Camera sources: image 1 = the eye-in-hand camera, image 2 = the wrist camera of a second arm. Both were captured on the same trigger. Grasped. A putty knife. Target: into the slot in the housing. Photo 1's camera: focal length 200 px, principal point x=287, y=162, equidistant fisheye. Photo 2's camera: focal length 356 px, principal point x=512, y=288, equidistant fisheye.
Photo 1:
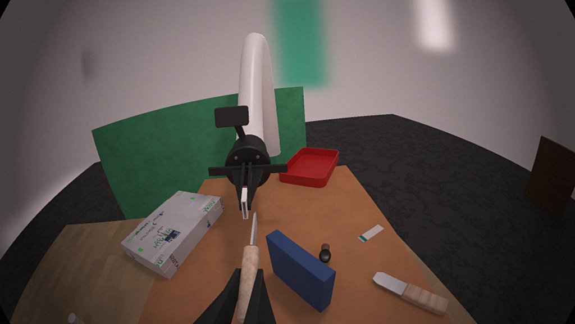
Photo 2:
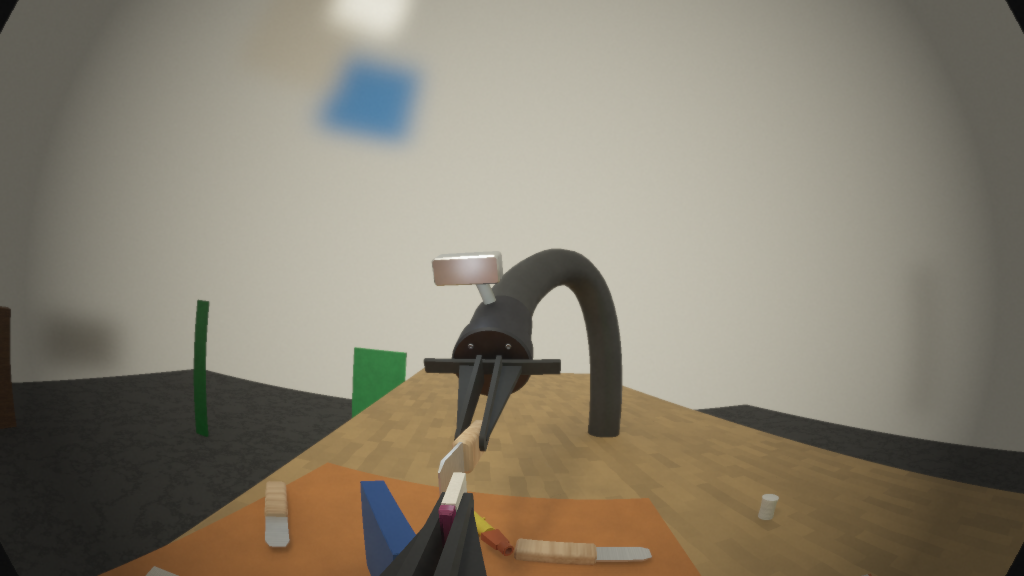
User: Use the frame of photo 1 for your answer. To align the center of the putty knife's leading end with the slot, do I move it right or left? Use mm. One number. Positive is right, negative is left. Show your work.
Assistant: Leading end at x=255, y=216, slot at x=244, y=210
Gap along the axis ≈ 11.2 mm
Pushed straight in, it lands at x=255, y=210
Its miss has a component of 11.1 px right
Scale that way ≈ 0.92 px/mm
Offset = 11.1 / 0.92 = 12.1 mm
Final answer: -12.1
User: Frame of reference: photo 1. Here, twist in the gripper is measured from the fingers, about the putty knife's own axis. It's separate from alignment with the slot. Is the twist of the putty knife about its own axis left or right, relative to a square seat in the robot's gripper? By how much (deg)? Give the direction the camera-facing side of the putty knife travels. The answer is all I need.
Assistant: Right, 2°
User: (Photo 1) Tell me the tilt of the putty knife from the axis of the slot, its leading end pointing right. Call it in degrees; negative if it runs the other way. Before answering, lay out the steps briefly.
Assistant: Leading end at x=255, y=216
50 mm back along its center line: x=252, y=254
If it were straight, that would be at x=257, y=251
The difference has a component of 4.8 px left
At about 1.18 px/mm, that's 4.8 / 1.18 = 4.1 mm
Its back end leans asin(4.1 / 50) = 5° that way, so its leading end points right
Final answer: +5
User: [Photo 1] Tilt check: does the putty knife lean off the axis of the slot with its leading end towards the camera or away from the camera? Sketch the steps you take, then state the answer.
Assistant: If it were straight, the putty knife would be seen about 37° from end-on
It's seen about 42° from end-on
Its back end leans 42 - 37 = 5° away from the camera, so its leading end points towards the camera
Final answer: Towards
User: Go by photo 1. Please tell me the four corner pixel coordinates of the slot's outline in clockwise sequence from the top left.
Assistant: x=242, y=202, x=245, y=202, x=246, y=218, x=244, y=218
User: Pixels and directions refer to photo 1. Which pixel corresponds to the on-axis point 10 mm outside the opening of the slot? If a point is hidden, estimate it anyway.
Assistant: x=244, y=216
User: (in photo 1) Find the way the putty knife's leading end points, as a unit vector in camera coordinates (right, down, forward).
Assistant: [-0.06, -0.44, 0.90]
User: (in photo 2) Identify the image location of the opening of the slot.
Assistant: x=461, y=495
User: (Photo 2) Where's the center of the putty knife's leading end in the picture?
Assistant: x=439, y=485
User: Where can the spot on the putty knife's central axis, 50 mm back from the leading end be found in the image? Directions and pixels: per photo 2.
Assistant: x=462, y=456
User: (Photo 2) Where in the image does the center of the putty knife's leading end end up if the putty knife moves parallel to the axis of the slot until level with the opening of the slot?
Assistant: x=435, y=495
